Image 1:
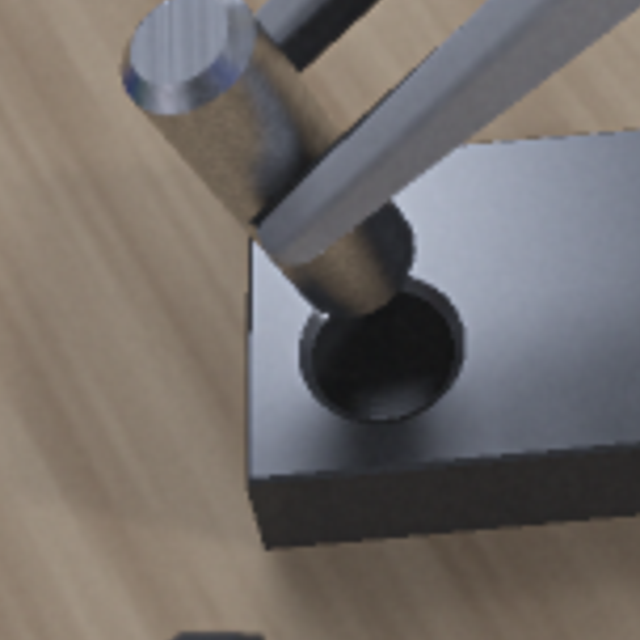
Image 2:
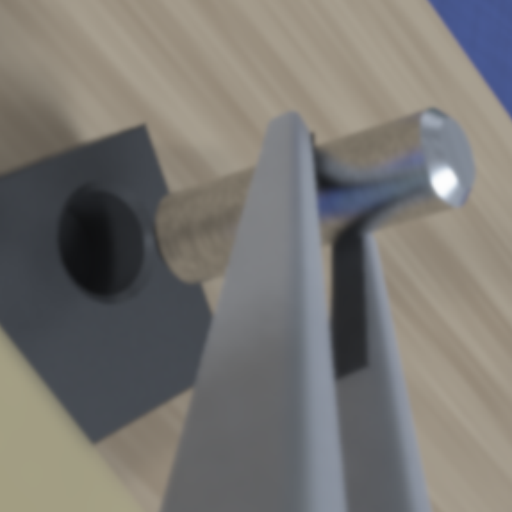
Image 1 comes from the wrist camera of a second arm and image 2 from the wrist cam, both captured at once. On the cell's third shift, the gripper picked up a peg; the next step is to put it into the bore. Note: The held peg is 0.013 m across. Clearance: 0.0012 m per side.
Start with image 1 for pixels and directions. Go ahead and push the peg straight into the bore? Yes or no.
No. Tilt the peg's tail end 16.0° right, pivoting on its tip. Shift the peg 2.1 mm toward the camera. Then slide it straight in.
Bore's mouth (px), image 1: [382, 347]
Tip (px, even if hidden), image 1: [362, 266]
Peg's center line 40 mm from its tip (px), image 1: [199, 63]
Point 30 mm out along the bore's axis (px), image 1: [354, 191]
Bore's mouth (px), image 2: [108, 241]
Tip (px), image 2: [174, 241]
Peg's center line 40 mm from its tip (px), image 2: [428, 162]
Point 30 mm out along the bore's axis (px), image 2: [249, 211]
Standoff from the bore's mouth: 13.0 mm
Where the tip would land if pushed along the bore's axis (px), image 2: [117, 253]
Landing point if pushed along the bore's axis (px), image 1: [374, 330]
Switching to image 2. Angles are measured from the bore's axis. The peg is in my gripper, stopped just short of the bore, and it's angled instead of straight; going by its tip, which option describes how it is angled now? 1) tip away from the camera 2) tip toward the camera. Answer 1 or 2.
2
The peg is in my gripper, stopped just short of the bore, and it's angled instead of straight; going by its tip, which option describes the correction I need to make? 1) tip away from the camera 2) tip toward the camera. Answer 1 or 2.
1
